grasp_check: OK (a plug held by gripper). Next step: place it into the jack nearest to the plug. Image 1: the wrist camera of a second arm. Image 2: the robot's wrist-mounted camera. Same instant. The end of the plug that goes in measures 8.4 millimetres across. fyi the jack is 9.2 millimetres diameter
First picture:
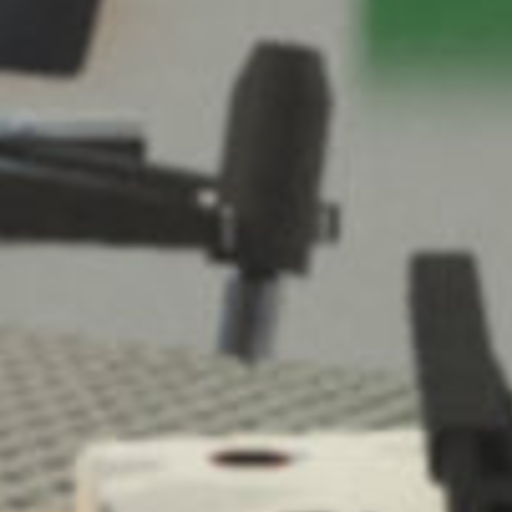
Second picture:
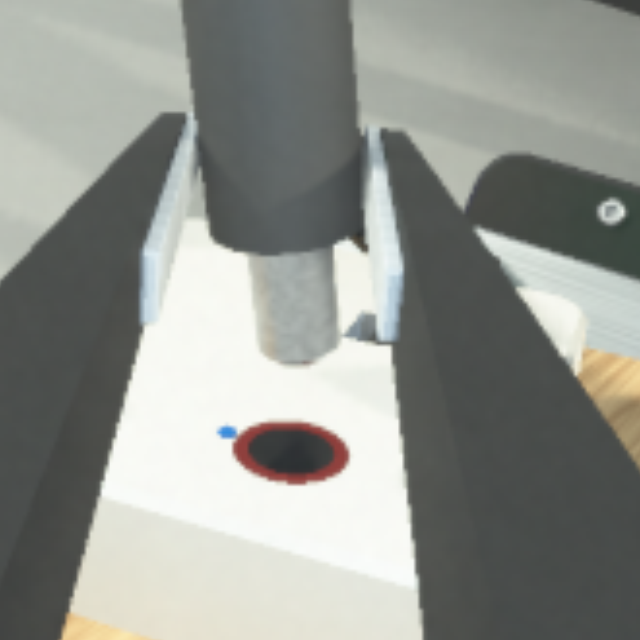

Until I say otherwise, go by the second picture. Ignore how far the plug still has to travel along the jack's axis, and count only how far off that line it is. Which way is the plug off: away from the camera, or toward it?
toward
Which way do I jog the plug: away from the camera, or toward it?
away
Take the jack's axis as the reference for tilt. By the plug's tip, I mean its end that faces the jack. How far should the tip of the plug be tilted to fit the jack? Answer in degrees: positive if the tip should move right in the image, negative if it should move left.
-9°
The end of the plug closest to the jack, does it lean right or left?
It leans right.
